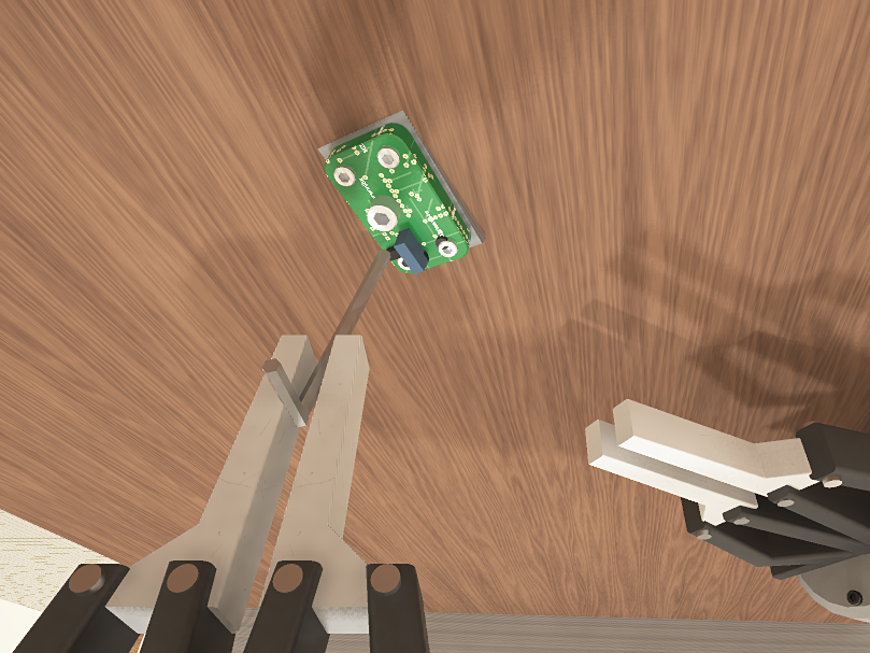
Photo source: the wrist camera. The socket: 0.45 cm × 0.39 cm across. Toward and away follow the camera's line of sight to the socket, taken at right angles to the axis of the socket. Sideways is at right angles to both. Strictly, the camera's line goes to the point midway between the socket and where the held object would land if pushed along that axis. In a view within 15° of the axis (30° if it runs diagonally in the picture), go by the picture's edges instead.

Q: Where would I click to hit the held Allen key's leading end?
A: [385, 253]
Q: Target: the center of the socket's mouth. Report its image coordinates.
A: [381, 219]
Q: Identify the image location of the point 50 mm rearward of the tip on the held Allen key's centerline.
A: [303, 407]
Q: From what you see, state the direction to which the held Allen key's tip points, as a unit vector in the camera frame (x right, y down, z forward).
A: [0.24, -0.77, 0.59]
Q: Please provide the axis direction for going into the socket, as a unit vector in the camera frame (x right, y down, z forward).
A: [0.11, -0.74, 0.66]
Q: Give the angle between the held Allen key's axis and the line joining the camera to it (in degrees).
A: 49°
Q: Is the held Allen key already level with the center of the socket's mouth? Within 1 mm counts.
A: No
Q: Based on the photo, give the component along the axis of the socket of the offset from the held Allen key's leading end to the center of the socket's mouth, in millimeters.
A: 8 mm
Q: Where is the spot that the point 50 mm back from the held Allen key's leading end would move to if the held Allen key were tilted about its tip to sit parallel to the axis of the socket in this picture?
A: [329, 402]
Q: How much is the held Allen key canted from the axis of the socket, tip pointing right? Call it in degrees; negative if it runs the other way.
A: 5
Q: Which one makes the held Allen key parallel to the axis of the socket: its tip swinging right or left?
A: Left
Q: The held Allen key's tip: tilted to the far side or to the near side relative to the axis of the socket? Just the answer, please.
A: Near side
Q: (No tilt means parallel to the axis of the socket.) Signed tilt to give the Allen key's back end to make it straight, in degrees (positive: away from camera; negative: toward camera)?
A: -7°
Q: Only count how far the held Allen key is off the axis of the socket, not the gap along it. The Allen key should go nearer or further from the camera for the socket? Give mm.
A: Nearer, 4 mm.
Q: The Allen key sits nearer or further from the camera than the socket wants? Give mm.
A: Further, 4 mm.
